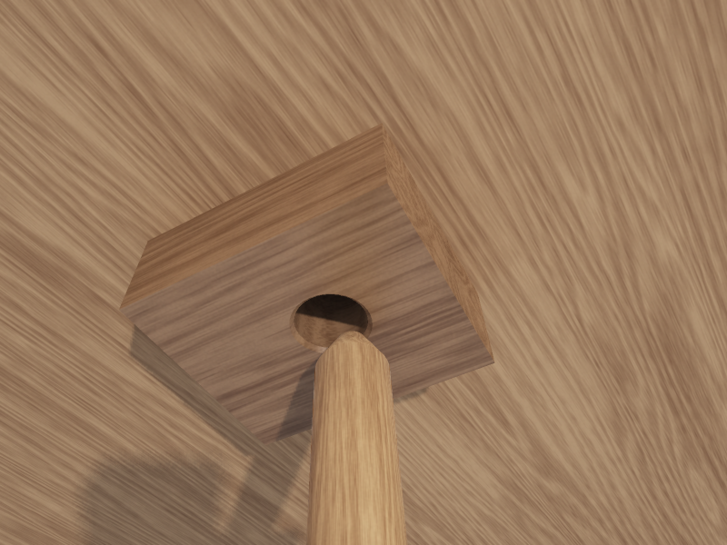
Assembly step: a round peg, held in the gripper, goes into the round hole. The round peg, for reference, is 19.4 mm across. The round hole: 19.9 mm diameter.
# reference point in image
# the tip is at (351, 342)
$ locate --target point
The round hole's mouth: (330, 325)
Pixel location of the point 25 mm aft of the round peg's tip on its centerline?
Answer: (353, 409)
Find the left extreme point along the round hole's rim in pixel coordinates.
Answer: (293, 324)
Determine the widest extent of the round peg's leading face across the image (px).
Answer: 30
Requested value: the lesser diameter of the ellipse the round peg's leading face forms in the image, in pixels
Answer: 23
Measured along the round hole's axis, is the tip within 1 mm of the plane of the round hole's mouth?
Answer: Yes
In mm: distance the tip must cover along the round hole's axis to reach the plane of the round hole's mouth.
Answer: 0.6 mm
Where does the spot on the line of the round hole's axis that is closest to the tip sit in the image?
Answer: (330, 326)
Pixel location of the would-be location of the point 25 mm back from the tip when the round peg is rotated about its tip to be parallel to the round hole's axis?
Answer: (352, 416)
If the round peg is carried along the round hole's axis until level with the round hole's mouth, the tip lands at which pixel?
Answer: (351, 341)
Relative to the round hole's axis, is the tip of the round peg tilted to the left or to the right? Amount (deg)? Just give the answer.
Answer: 1° left
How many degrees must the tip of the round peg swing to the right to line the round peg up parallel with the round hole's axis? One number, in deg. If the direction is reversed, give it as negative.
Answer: 1
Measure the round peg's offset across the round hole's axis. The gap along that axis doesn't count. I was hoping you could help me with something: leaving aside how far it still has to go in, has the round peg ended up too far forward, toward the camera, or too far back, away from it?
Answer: back
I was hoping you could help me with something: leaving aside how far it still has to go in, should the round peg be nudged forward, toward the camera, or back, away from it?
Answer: forward
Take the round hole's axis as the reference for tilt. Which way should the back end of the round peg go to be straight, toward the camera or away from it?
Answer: Away from the camera, by 6°.
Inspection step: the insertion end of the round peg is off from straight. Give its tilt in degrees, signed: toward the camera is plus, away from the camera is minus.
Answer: -6°
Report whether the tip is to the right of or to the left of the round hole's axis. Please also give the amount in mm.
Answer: 5.6 mm right
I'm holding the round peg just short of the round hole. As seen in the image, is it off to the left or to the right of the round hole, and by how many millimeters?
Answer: To the right, 5.6 mm
